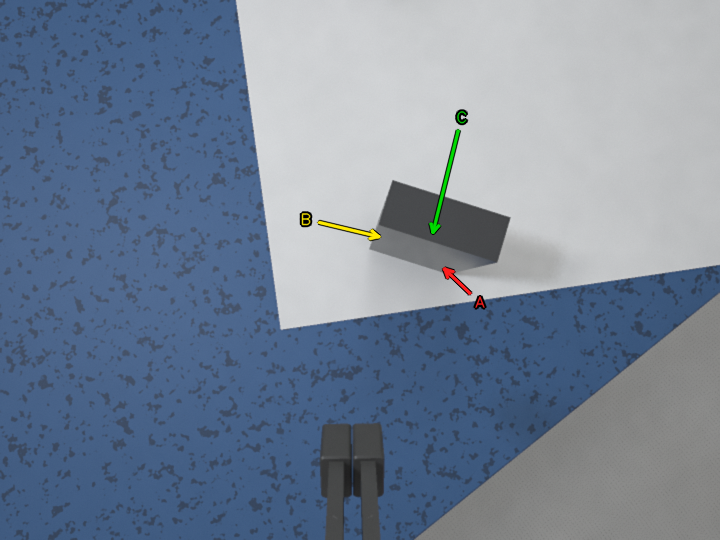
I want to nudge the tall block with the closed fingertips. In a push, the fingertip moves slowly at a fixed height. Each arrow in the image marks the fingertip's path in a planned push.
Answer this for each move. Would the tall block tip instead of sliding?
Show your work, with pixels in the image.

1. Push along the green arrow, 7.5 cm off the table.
Center of mass: [425, 236]
Path: [458, 130] to [433, 232]
The push is 7.5 cm up, and the edge of the base is 1.1 cm past the center of mass.
Tipping takes table friction over about 0.1, and most tables have more.
Answer: Yes
